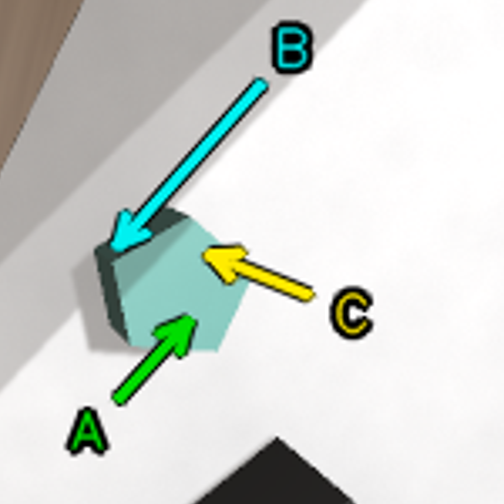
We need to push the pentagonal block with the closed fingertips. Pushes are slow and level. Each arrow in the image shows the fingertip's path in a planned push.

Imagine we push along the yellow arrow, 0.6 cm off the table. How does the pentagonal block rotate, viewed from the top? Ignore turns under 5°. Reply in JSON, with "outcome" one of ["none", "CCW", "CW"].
{"outcome": "CCW"}
